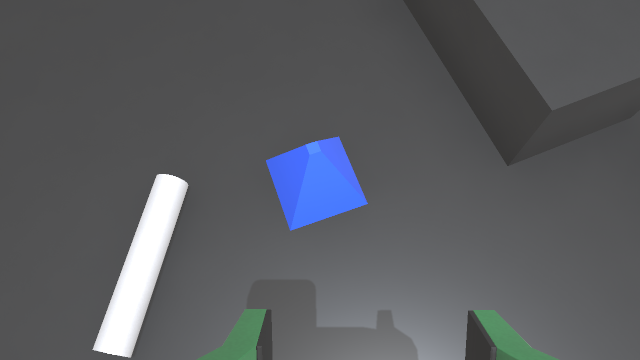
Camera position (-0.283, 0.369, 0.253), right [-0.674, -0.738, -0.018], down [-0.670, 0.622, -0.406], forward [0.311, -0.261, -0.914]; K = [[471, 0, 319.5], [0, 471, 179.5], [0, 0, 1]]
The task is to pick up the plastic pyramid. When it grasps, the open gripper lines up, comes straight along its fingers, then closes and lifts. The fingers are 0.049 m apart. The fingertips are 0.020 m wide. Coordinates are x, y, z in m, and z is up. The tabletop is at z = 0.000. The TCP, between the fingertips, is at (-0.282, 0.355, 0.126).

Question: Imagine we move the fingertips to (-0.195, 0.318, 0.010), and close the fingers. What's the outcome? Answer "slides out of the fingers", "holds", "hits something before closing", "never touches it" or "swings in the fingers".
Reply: hits something before closing

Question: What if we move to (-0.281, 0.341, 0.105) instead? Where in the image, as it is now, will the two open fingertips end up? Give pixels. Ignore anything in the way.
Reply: (312, 315) and (473, 316)
